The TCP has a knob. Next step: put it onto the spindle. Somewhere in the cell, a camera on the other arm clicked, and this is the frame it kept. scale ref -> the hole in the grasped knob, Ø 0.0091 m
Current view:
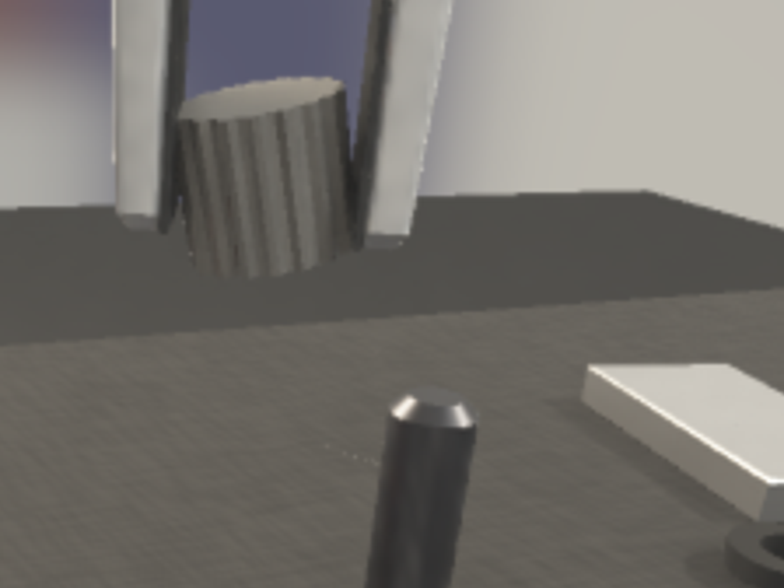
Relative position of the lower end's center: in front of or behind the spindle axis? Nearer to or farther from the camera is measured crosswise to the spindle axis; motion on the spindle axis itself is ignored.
In front
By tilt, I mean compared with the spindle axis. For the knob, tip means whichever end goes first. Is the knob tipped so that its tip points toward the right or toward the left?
Its tip points toward the right.
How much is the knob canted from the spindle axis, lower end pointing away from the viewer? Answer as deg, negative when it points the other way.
5
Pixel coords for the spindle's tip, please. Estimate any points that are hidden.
(436,396)
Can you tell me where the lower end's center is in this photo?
(275,250)
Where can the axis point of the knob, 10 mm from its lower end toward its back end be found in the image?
(260,137)
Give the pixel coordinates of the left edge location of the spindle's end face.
(407,393)
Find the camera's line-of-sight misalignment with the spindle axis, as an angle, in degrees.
73
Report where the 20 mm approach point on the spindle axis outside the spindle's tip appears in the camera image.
(470,180)
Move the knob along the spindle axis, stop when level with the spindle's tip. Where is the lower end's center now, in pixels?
(262,386)
